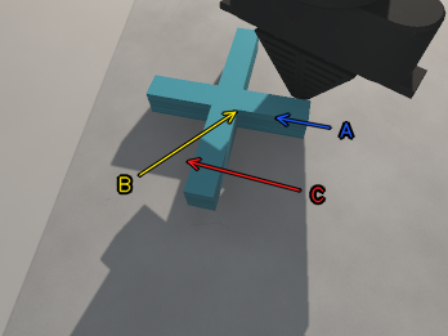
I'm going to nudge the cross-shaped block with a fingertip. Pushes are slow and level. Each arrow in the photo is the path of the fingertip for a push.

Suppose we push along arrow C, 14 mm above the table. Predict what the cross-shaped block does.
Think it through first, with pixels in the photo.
The push goes from (299, 190) to (188, 161).
In the photo, it goes mostly left.
The center of mass is at (228, 106).
The push's line passes below the center of mass.
Pushing left, below the center of mass, turns it clockwise.
Answer: It slides, and turns clockwise by about 20° (seen from above).
